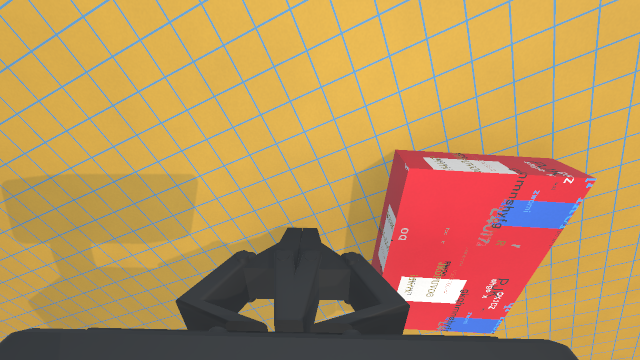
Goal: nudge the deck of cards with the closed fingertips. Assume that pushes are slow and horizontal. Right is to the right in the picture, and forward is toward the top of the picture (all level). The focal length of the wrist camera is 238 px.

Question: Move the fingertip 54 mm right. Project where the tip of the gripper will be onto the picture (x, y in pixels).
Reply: (421, 244)

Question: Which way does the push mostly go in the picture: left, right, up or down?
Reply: right

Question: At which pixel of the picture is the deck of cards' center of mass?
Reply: (450, 252)

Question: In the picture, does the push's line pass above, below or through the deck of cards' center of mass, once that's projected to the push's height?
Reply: Through it

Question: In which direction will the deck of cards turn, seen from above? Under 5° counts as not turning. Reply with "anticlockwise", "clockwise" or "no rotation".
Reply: no rotation
